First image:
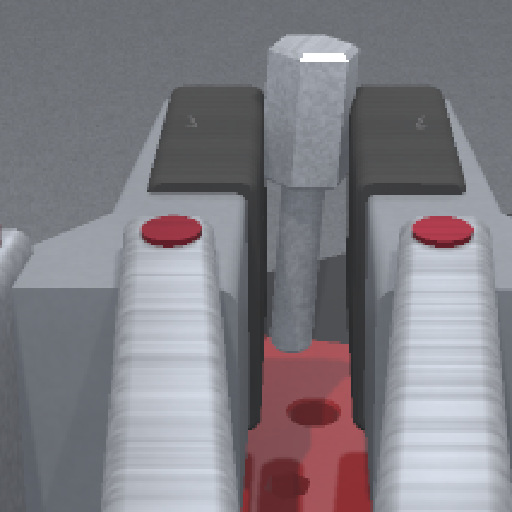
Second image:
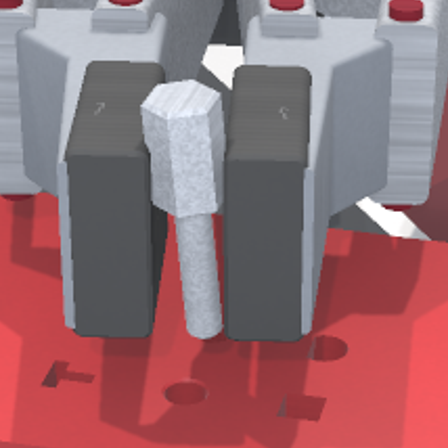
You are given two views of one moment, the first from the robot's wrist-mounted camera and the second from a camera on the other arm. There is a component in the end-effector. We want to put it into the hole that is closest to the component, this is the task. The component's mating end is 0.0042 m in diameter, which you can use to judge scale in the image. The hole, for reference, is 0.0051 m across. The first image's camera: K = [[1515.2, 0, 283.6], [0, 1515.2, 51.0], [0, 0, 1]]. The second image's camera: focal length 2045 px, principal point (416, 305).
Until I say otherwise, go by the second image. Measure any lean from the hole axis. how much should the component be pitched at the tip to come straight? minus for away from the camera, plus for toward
+2.1°

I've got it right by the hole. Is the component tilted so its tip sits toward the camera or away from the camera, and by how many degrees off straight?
Tip away from the camera, 2.1°

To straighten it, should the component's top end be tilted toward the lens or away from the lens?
Away from the lens, 2.1 degrees.

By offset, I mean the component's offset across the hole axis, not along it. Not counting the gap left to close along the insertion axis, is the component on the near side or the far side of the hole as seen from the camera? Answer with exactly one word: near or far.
far

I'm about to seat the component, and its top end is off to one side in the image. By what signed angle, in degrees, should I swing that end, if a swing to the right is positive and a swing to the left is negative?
4.5°

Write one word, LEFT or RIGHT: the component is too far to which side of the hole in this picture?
RIGHT
